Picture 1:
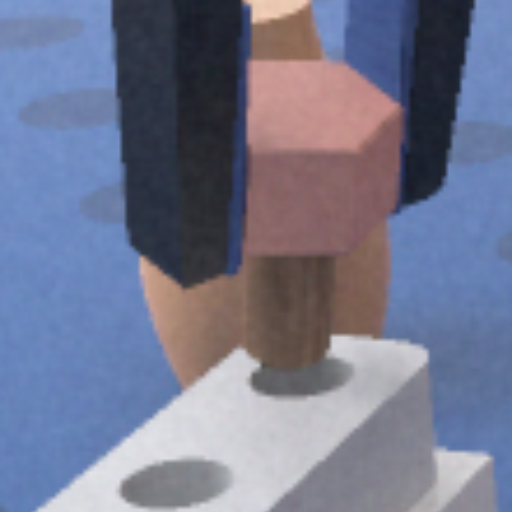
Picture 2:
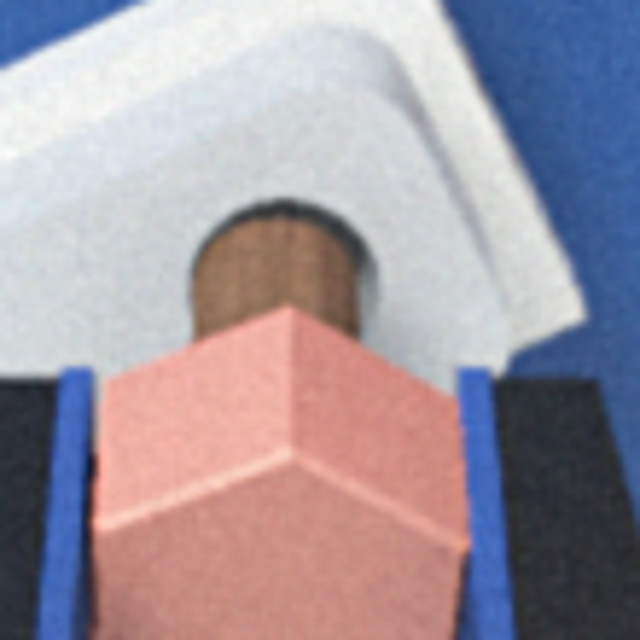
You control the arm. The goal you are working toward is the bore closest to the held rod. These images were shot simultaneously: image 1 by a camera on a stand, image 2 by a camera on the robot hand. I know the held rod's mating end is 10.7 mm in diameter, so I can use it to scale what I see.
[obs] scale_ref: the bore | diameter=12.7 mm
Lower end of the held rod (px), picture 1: (285, 352)
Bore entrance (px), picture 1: (301, 376)
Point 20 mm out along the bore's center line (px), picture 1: (286, 221)
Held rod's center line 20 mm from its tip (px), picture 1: (293, 212)
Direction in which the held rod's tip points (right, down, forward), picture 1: [-0.13, 0.87, 0.48]
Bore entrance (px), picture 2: (284, 290)
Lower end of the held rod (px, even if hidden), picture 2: (275, 275)
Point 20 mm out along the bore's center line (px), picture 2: (290, 403)
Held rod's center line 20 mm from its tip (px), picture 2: (275, 462)
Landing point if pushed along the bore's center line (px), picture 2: (274, 261)
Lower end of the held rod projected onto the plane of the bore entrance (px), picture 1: (287, 373)

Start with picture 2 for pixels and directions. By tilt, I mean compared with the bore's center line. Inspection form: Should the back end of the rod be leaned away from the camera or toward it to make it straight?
The back end should be leaned 14.2° toward the camera.

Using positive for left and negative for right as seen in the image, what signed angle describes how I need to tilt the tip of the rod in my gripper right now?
1.7°

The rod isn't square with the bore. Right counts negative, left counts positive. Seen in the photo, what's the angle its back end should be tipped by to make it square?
-1.7°

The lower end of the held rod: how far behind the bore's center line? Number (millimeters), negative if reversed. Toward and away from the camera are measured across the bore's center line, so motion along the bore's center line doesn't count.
-2

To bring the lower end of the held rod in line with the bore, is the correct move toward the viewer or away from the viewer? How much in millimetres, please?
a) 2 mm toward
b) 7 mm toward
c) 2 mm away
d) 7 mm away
c

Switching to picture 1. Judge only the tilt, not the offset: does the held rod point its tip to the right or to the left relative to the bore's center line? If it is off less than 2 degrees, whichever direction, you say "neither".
Left

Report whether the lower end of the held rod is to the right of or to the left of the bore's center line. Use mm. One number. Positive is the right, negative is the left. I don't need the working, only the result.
-2

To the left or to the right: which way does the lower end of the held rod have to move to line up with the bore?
Right
